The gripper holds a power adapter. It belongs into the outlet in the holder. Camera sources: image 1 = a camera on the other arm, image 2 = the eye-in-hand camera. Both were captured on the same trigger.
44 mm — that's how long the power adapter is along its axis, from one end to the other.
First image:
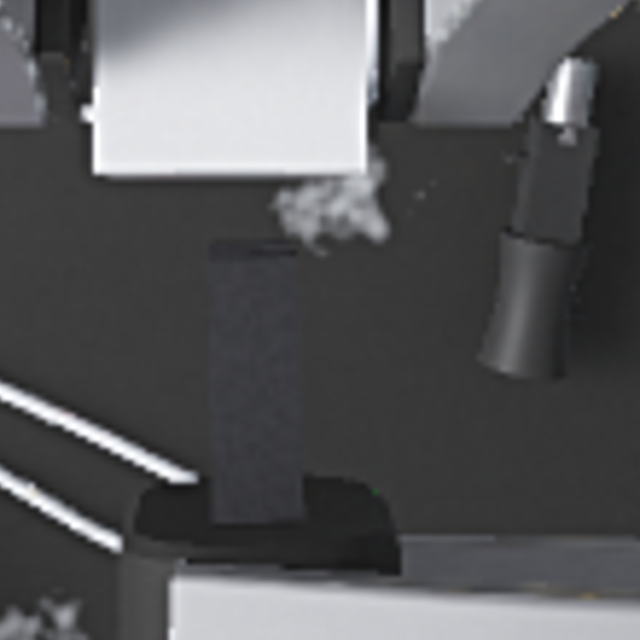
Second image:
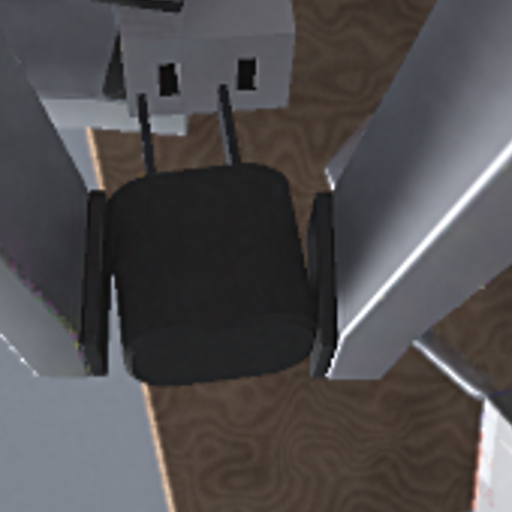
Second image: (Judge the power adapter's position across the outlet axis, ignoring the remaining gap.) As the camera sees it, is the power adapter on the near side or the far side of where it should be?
the near side
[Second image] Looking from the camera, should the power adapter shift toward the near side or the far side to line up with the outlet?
Far side
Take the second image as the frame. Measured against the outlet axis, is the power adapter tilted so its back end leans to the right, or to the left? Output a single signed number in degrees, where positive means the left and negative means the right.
-3
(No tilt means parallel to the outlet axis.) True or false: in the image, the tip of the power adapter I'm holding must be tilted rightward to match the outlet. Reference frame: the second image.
True
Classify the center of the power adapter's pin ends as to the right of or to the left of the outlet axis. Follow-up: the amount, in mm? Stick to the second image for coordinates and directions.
4.6 mm left
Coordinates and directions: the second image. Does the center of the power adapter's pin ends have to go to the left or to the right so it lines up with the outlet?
right
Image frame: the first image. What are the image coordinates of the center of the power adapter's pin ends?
[251, 246]
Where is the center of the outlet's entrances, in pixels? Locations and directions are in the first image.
[230, 174]
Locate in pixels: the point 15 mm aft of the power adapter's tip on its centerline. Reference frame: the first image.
[256, 453]
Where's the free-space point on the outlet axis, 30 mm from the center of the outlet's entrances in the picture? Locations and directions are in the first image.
[230, 581]
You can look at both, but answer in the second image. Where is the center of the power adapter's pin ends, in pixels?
[182, 100]
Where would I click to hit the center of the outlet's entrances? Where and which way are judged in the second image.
[208, 77]
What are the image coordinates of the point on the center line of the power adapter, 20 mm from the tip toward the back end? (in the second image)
[198, 207]
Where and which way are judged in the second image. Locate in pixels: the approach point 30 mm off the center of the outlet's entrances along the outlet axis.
[225, 240]
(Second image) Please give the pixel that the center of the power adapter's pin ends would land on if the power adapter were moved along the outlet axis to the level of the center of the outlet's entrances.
[179, 73]
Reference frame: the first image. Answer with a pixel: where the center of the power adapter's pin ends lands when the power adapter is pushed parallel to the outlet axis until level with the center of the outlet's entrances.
[251, 173]
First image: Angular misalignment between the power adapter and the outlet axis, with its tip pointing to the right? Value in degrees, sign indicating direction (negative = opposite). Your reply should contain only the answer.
-1
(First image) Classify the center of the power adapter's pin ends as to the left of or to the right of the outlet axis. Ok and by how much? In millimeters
1.5 mm right
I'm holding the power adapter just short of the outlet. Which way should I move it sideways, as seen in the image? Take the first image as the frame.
Left.
